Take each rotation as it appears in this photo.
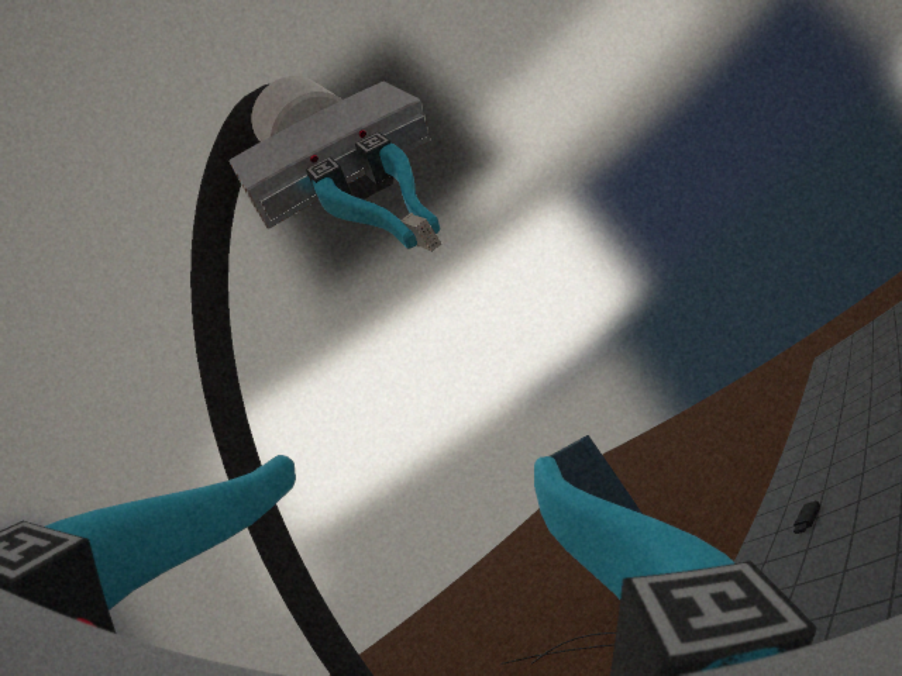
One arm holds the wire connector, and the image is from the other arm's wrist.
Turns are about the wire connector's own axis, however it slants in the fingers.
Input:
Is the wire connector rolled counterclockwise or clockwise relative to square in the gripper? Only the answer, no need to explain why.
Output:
Counterclockwise
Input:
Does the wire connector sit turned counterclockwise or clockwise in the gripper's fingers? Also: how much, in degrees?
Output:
Counterclockwise, 8°
